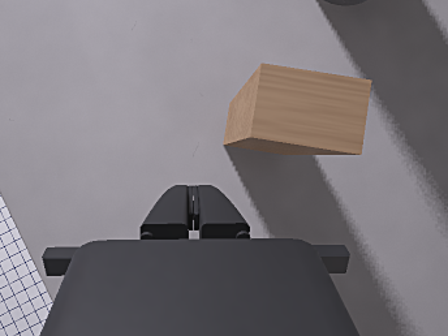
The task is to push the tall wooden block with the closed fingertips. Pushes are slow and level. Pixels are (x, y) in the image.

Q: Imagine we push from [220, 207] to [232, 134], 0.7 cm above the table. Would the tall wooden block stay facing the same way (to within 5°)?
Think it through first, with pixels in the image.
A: In the image, it goes mostly up.
The center of mass is at [276, 121]. Projected to the push's height, it's at [259, 128].
The push's line passes left of the center of mass.
Pushing up, left of the center of mass, turns it clockwise.
Answer: No
